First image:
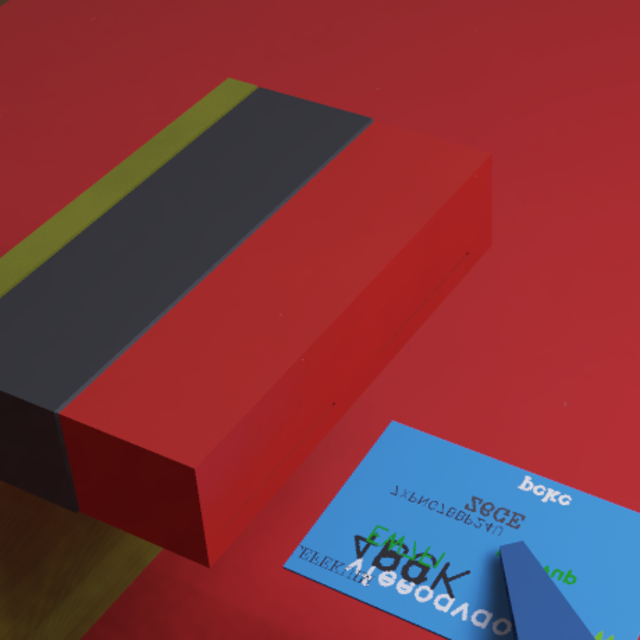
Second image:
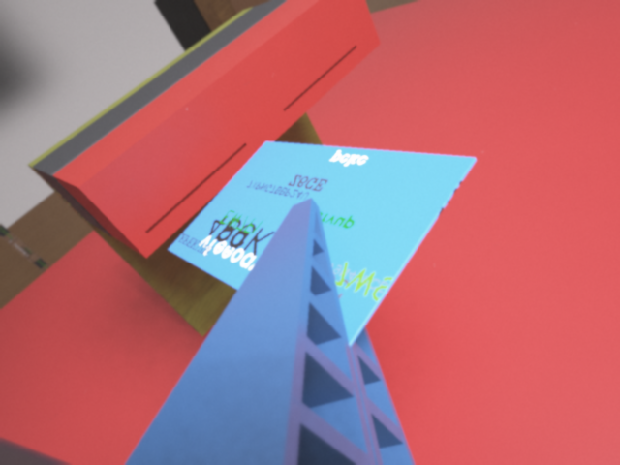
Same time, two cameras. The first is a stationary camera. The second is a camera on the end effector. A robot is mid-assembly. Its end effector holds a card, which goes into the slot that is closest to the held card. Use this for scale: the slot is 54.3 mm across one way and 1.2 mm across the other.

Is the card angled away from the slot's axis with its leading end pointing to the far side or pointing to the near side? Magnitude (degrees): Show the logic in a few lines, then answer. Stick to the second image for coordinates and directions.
If it were straight, the card would be seen about 30° from end-on
It's seen about 30° from end-on
Its tail end leans 30 - 30 = 0°
Answer: 0 degrees
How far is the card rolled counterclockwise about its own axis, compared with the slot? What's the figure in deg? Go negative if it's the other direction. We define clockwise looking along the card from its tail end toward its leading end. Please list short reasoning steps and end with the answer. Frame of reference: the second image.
Across its leading end, its midline runs from [171, 247] to [264, 144]
Matched to the slot, that would run from [166, 242] to [267, 149]
So it's rolled about 6° counterclockwise
Answer: 6
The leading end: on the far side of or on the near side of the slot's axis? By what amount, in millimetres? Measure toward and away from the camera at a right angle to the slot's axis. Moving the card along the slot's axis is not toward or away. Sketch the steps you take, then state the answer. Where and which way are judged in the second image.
The second image: leading end at [220, 193], slot at [199, 185]
The first image: leading end at [339, 491], slot at [280, 464]
Let g be the gap along the axis, d the offset away from the second image's camera, and s the offset downward in the second image
s ≈ 0.9 mm
In the second image it looks 7.7 mm out along the axis: 0.45 g + 0.89 d = 7.7
In the first image it looks 16.7 mm out along the axis: 0.9 g + 0.44 d - 0.02 s = 16.7
Solving: g = 19.1 mm, d = -1.0 mm
Answer: near side, 1.0 mm
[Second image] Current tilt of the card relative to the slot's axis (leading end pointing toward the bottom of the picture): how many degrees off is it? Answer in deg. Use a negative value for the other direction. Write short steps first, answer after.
Leading end at [220, 193]
50 mm back along its center line: [309, 217]
If it were straight, that would be at [309, 216]
The difference has a component of 1.3 px toward the bottom of the picture
At about 3.64 px/mm, that's 1.3 / 3.64 = 0.4 mm
Its tail end leans asin(0.4 / 50) = 0° that way
Answer: 0
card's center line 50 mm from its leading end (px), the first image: [512, 561]
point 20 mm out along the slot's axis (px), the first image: [345, 490]
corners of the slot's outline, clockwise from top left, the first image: [332, 404], [332, 407], [223, 530], [223, 526]
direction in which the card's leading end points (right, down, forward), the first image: [-0.87, -0.28, 0.41]
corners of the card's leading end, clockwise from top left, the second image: [263, 143], [264, 145], [172, 247], [170, 246]
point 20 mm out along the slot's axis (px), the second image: [224, 191]
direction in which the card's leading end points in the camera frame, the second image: [-0.64, -0.20, 0.74]
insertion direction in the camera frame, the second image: [-0.65, -0.19, 0.74]
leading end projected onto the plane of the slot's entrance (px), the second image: [196, 187]
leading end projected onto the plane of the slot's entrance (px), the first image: [277, 466]
